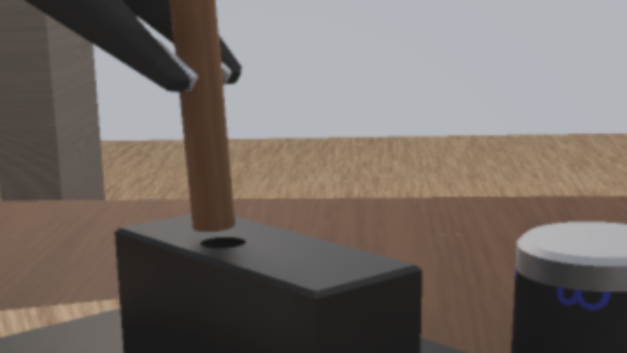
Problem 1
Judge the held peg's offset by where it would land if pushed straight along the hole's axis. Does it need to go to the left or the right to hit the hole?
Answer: right
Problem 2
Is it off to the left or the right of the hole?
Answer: left
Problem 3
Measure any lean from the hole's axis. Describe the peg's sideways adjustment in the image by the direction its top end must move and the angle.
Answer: Right, 2.9°
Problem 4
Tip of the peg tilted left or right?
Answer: Right
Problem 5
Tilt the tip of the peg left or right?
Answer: Left
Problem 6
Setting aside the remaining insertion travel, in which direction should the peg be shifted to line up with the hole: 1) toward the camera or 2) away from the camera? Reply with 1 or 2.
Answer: 1
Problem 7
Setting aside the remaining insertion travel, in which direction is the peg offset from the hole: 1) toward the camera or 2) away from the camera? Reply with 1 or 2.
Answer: 2
